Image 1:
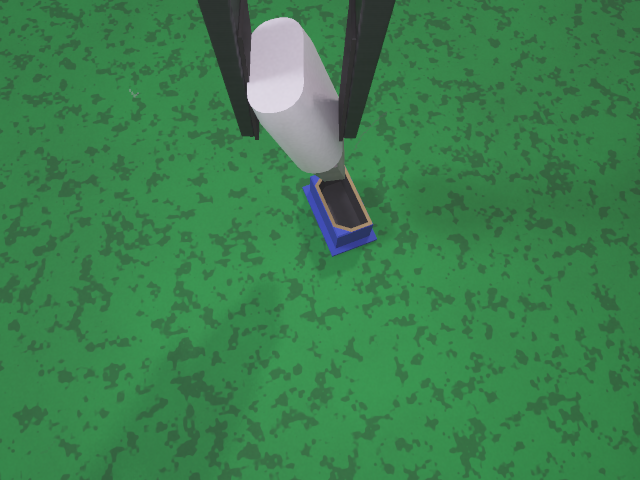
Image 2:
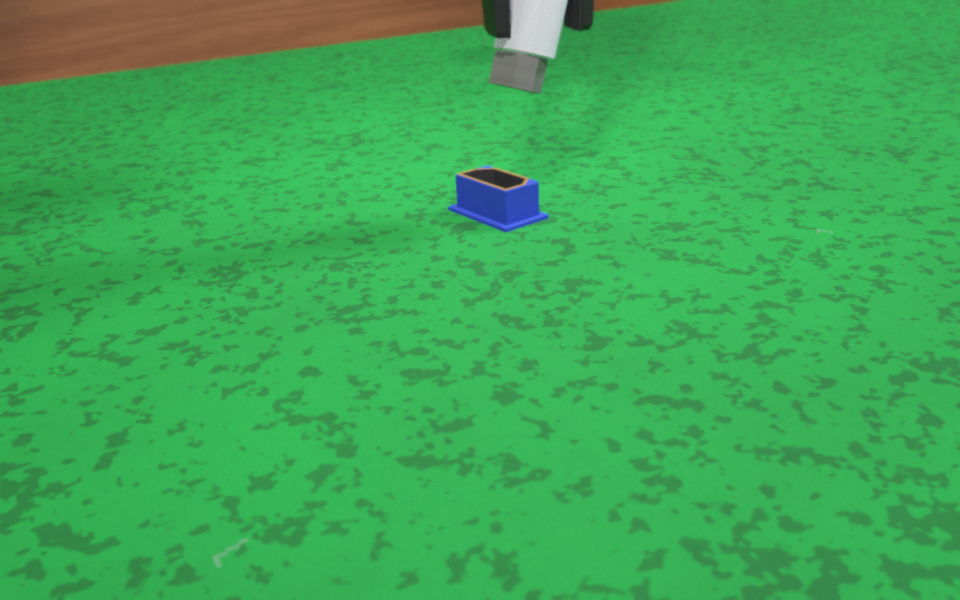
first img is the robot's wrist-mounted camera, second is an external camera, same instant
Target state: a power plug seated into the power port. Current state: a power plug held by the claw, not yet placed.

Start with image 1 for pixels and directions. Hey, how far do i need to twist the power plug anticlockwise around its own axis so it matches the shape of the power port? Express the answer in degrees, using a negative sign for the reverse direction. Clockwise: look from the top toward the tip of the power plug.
22
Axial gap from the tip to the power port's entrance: 25.9 mm
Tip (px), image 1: [327, 146]
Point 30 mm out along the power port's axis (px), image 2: [491, 73]
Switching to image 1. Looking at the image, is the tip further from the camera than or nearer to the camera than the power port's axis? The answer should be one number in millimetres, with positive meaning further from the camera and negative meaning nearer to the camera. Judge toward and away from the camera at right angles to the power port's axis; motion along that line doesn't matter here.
3.2
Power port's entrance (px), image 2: [496, 177]
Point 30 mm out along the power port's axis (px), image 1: [349, 151]
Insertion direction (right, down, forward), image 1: [-0.03, 0.35, 0.94]
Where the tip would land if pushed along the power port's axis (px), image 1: [324, 188]
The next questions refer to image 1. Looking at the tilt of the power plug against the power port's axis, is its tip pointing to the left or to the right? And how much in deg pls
17° right
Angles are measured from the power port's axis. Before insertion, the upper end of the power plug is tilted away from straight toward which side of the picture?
Left
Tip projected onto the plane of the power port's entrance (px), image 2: [518, 178]
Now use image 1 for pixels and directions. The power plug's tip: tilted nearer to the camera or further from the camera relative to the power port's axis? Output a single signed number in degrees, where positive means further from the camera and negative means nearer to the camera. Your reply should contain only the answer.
9
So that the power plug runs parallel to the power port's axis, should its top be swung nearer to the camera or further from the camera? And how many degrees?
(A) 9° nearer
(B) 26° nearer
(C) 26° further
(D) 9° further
D
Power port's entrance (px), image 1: [341, 199]
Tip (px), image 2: [515, 88]
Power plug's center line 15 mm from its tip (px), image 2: [527, 34]
